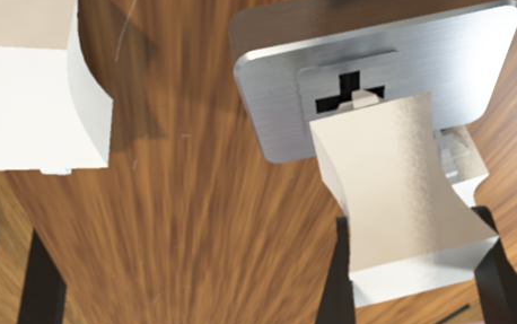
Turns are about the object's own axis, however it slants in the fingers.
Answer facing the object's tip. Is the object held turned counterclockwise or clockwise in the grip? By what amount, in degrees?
Clockwise, 2.5°
